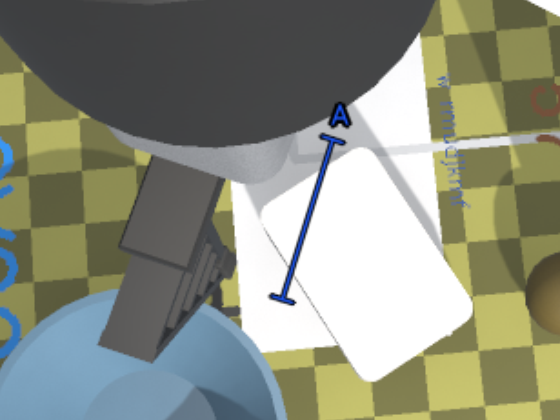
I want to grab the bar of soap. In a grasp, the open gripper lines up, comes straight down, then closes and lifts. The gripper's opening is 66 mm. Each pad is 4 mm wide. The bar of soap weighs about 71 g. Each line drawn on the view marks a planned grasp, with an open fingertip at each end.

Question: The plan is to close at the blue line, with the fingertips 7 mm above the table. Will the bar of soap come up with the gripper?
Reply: No
